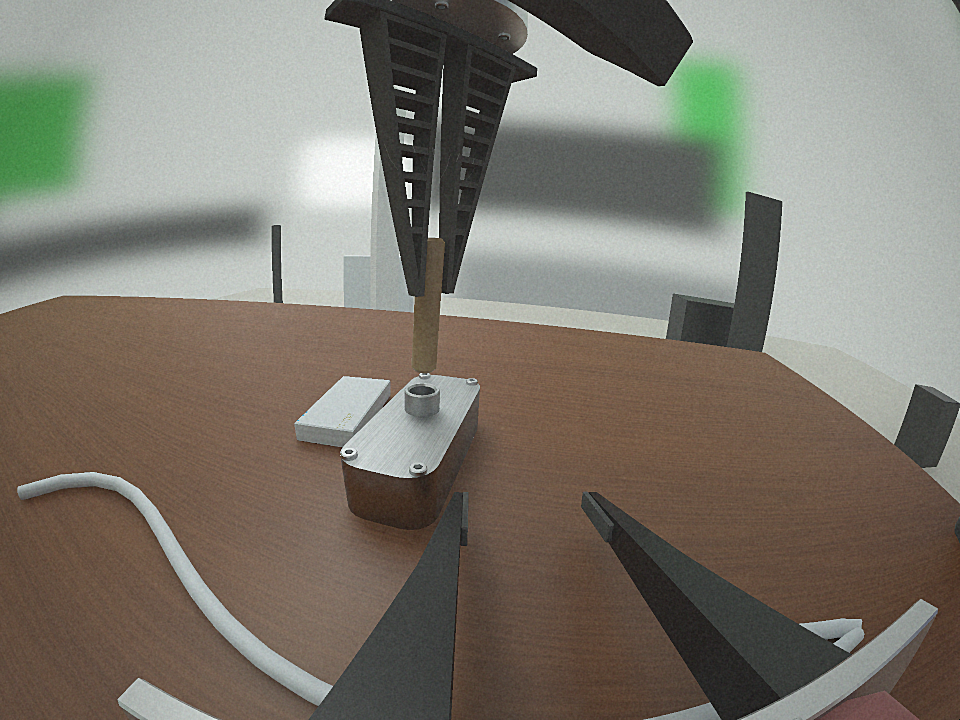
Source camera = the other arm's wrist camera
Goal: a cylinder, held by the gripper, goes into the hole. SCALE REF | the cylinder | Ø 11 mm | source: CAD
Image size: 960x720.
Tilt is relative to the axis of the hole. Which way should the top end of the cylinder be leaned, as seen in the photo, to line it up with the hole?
Left

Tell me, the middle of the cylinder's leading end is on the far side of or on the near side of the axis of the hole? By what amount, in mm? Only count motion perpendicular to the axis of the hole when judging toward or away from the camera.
0 mm

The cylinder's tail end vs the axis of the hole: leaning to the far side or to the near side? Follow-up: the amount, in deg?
far side, 2°

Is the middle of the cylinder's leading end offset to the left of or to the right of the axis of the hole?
right

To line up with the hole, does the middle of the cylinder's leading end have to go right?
no
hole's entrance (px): [422, 389]
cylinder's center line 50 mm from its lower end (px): [430, 254]
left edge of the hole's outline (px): [409, 389]
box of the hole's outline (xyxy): [409, 384, 434, 394]
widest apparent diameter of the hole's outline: 26 px
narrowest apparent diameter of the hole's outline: 10 px
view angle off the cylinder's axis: 71°
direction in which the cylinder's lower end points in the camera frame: [-0.08, 0.96, 0.27]
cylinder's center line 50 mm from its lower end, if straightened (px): [426, 254]
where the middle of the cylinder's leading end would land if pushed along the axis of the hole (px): [423, 389]
